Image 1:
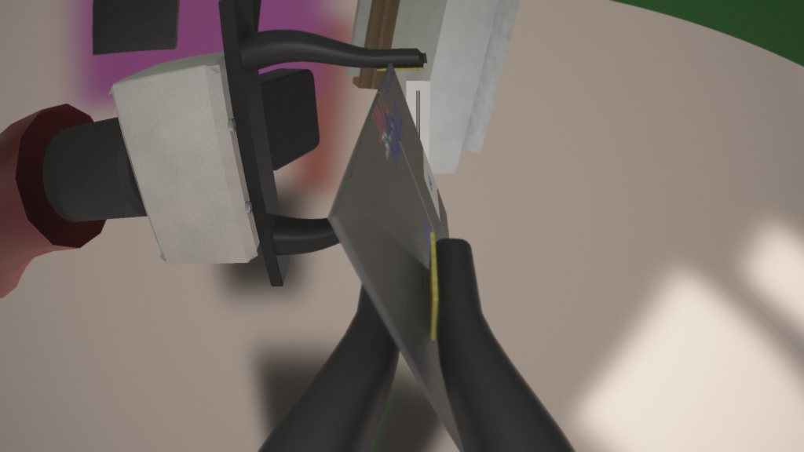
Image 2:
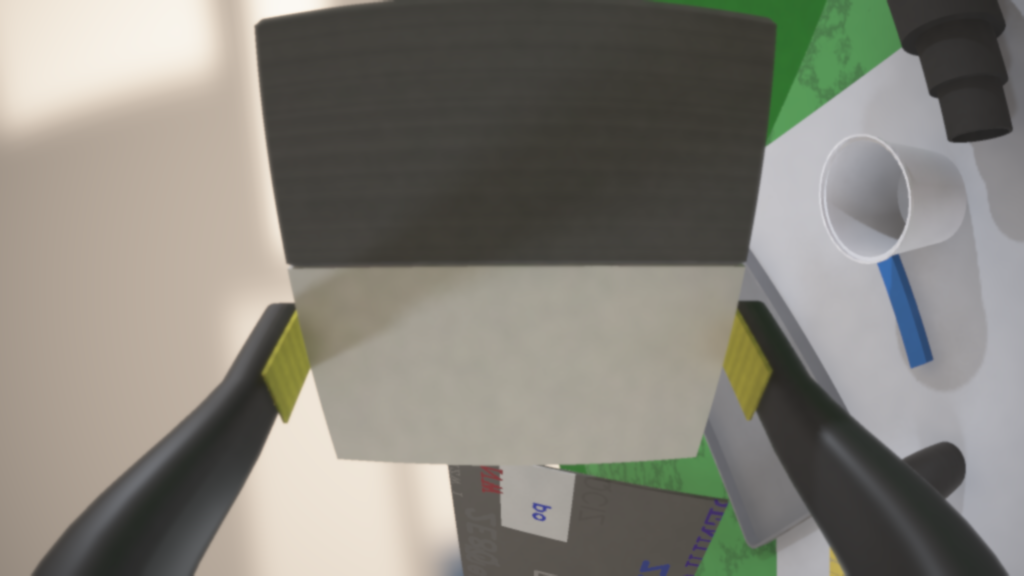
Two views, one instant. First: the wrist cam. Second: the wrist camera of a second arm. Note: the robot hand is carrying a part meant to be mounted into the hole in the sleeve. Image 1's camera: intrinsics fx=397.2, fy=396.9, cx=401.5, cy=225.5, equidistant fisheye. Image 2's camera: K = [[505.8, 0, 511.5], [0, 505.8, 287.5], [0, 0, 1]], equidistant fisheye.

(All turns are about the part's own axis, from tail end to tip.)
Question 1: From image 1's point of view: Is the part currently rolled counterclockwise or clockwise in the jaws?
Counterclockwise
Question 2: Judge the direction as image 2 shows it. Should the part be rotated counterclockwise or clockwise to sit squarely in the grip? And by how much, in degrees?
Counterclockwise, 19.1 degrees
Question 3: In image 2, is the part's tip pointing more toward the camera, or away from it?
Toward
